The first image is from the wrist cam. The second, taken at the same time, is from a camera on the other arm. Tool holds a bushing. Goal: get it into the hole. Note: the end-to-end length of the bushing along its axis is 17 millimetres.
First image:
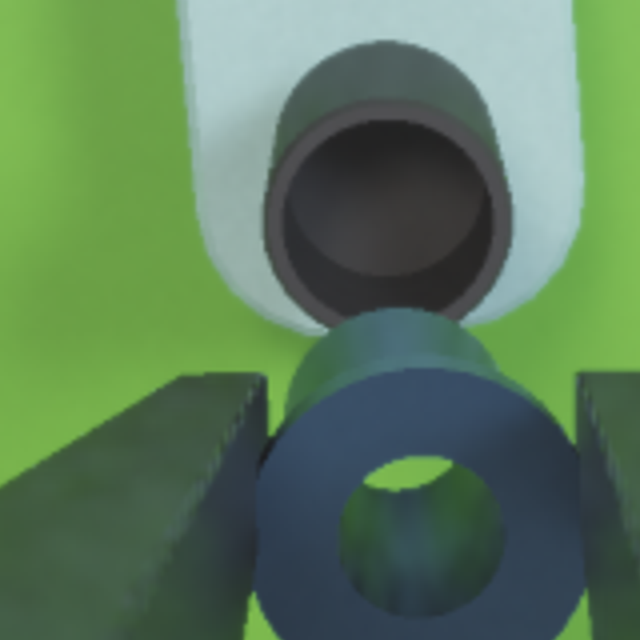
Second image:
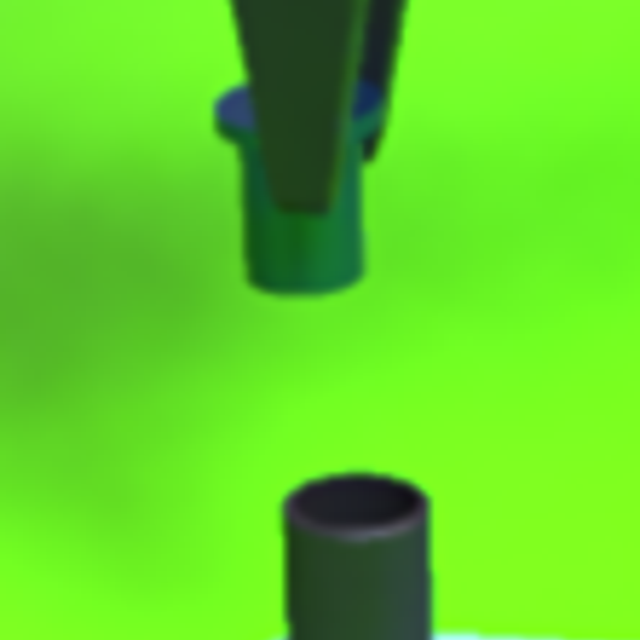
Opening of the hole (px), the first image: (388, 223)
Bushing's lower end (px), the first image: (397, 418)
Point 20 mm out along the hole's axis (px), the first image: (391, 313)
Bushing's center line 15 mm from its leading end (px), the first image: (418, 523)
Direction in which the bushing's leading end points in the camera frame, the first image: [-0.09, -0.16, 0.98]
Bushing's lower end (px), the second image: (305, 273)
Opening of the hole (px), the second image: (356, 500)
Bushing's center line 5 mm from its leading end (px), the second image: (302, 223)
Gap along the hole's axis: 23 mm
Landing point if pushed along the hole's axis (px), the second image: (311, 497)
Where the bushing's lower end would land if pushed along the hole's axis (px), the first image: (392, 297)
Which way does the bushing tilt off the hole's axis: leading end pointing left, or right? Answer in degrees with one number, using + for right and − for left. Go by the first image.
-3
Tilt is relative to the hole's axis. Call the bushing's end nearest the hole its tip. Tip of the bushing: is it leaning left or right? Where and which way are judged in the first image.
Left.
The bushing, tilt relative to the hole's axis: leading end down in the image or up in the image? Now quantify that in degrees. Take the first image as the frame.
0°
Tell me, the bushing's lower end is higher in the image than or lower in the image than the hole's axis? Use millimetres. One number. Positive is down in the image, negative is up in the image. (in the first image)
4
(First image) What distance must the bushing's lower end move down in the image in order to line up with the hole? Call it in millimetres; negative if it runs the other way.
-4
